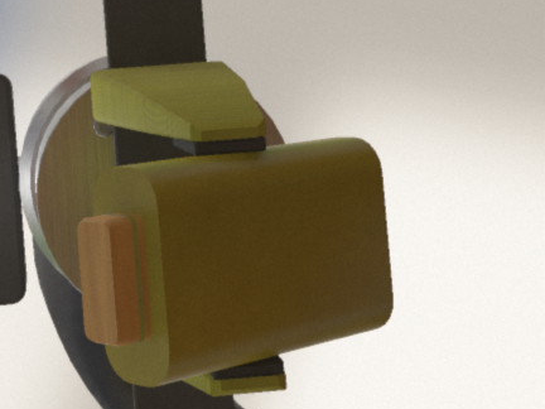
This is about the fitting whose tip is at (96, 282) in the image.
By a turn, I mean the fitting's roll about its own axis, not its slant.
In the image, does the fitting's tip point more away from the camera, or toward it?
Toward
